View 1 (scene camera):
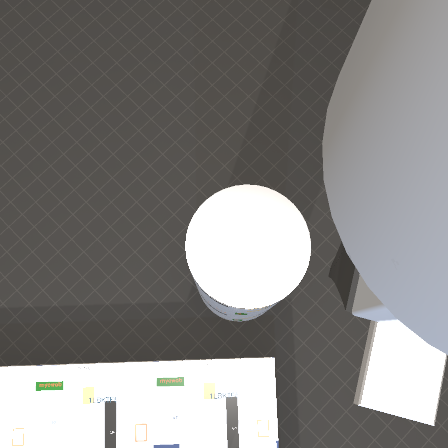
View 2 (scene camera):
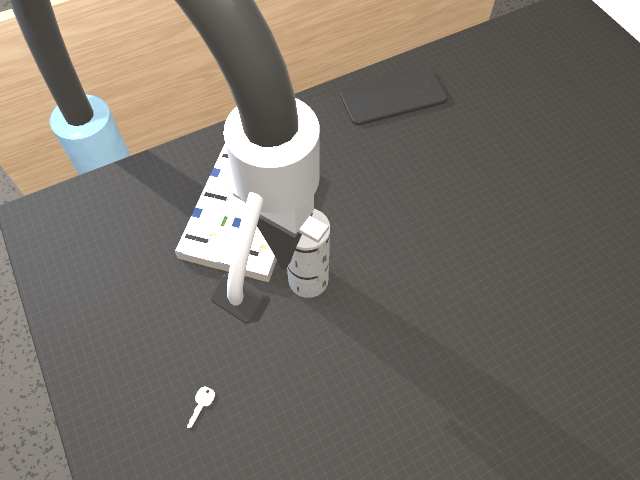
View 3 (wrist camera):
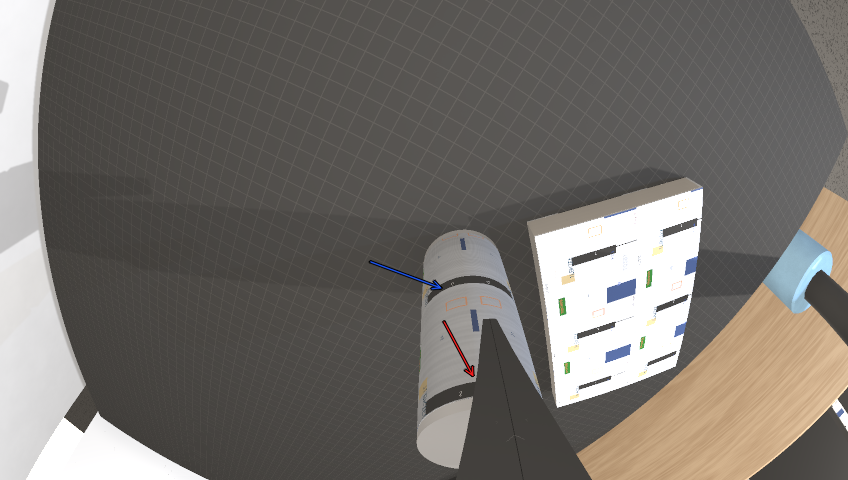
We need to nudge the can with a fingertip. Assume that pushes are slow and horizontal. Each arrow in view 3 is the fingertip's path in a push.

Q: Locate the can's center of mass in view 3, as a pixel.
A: (471, 331)

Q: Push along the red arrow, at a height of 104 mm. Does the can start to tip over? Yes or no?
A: Yes
